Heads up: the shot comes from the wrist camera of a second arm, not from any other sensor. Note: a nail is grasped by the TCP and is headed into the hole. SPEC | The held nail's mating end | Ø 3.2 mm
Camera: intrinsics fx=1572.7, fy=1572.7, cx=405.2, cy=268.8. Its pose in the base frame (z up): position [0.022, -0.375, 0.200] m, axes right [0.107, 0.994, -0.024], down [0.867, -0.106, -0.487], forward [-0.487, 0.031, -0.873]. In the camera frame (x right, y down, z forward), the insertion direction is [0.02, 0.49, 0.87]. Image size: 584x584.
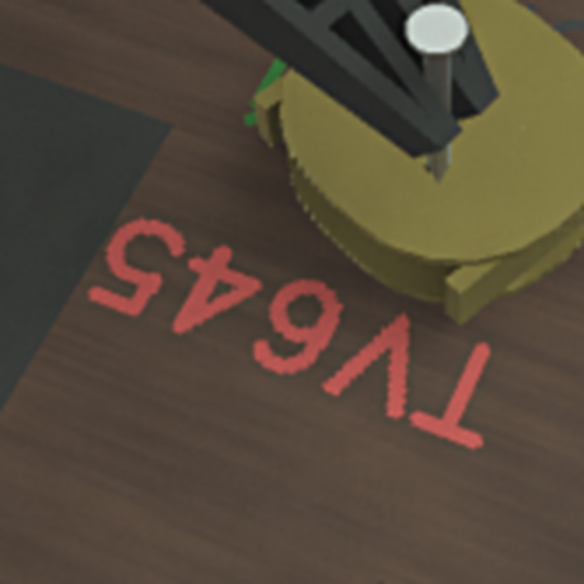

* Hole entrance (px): [435, 163]
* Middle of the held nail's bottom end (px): [438, 181]
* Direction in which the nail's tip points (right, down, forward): [0.02, 0.49, 0.87]
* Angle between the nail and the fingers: 54°
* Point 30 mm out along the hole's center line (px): [434, 33]
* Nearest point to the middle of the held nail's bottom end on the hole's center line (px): [435, 133]
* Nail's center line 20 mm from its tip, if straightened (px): [437, 95]
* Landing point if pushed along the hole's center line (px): [438, 211]
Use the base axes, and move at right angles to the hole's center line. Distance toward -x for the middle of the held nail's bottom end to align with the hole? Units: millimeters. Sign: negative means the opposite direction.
8
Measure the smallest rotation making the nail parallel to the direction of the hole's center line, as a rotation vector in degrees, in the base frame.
[0, 0, 0]
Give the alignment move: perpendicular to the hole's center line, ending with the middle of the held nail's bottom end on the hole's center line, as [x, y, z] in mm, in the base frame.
[-7.9, 0.5, 0.0]
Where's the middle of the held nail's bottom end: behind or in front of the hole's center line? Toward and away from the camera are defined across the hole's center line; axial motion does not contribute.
In front
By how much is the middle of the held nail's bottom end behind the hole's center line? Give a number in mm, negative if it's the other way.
-8
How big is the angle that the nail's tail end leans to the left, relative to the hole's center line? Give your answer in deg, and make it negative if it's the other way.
0
